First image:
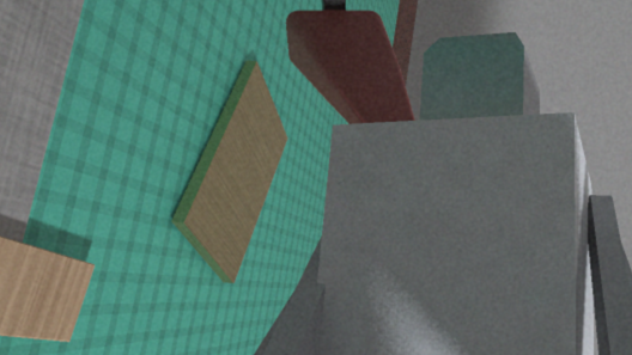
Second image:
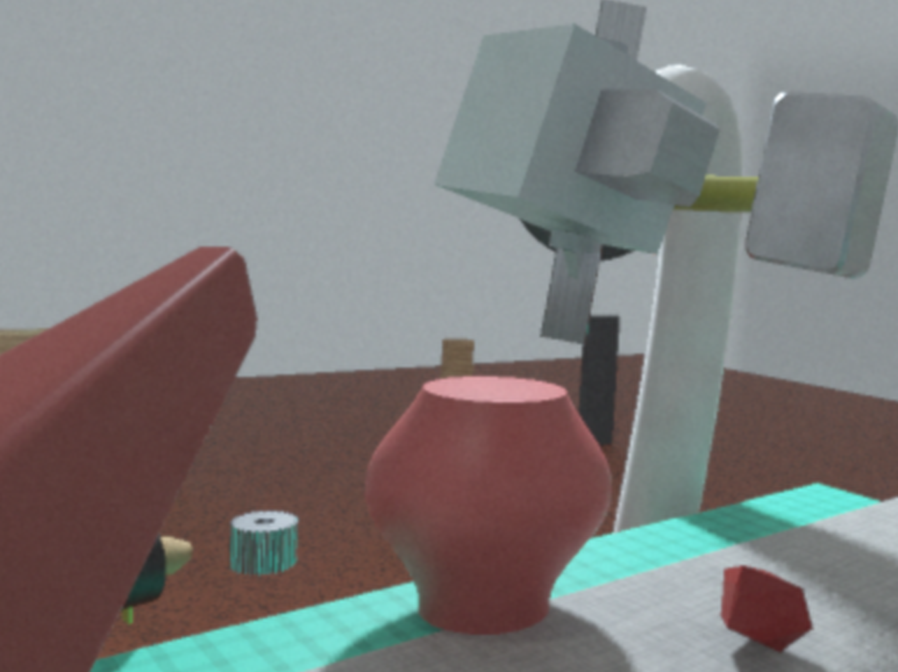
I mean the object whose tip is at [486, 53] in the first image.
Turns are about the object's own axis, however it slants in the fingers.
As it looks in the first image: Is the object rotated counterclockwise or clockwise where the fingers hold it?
Counterclockwise
